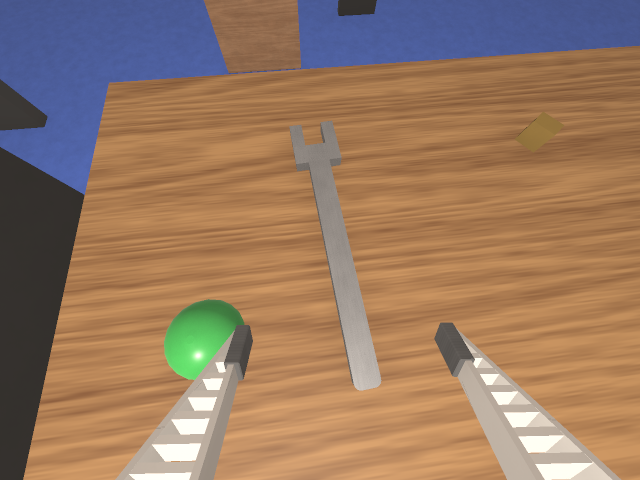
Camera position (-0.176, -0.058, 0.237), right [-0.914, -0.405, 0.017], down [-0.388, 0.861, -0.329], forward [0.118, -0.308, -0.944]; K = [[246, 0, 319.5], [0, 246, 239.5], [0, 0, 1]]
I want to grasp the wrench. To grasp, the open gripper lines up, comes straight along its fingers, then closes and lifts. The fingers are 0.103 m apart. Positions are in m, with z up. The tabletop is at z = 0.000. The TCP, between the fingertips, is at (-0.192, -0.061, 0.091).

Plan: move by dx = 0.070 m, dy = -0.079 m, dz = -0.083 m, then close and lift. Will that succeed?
Yes.

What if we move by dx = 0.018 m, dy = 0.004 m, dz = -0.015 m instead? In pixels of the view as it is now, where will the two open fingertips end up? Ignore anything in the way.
(229, 326) and (395, 324)

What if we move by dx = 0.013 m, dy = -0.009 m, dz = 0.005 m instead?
(237, 306) and (423, 304)

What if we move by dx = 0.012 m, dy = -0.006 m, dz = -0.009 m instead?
(242, 315) and (412, 313)
